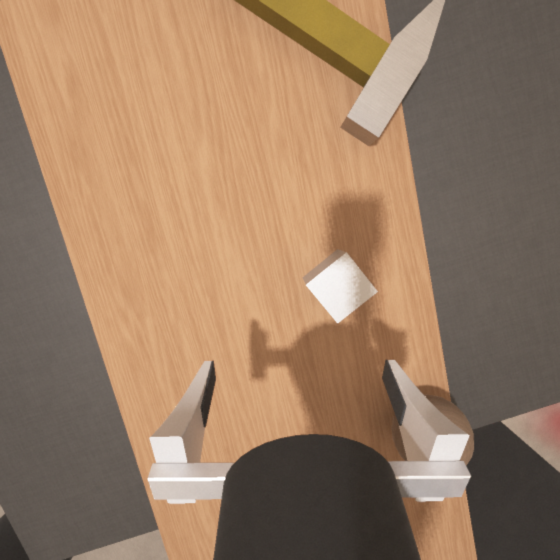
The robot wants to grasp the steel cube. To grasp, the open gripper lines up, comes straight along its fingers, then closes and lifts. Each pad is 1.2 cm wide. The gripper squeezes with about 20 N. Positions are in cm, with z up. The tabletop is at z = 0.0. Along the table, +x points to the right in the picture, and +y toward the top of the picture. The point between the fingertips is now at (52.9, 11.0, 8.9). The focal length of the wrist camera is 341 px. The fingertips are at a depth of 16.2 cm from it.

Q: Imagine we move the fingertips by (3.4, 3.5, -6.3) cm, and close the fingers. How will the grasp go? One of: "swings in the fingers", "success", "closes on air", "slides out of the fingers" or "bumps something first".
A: success

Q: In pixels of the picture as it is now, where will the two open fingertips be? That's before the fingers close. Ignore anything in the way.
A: (284, 277) and (408, 276)

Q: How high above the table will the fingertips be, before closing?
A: 2.5 cm
